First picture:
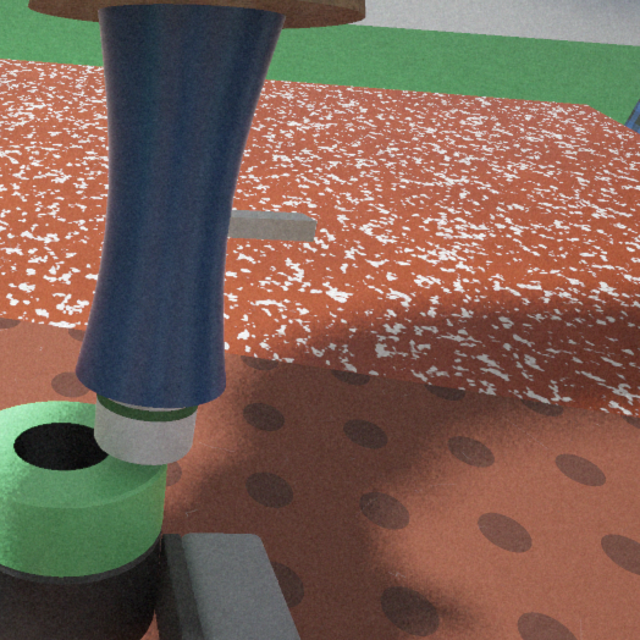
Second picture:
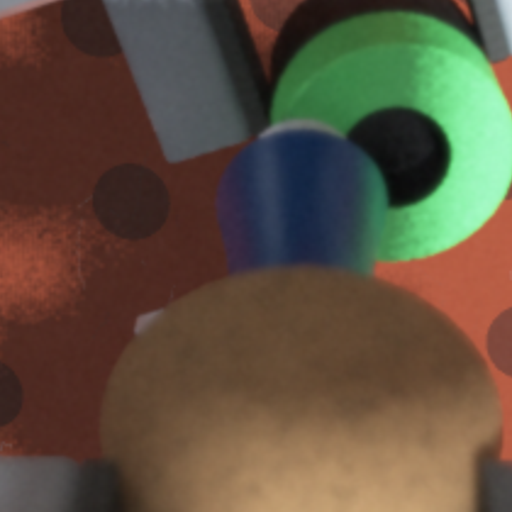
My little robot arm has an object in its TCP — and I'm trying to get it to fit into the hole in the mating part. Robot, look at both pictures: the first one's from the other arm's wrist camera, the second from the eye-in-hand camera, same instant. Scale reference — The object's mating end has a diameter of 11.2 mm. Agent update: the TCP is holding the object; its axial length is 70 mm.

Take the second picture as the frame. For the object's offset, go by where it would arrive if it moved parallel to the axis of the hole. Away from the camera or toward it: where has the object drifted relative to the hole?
Toward it
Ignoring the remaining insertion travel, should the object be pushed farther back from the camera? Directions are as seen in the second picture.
Yes.
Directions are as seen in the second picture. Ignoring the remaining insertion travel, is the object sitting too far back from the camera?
No.
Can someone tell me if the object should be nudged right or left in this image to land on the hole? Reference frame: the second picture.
It should be nudged right.
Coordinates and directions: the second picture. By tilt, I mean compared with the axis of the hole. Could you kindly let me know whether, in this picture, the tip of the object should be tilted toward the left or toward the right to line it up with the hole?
The tip should be tilted toward the left.
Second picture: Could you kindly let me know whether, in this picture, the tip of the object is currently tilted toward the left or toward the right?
The tip is tilted toward the right.
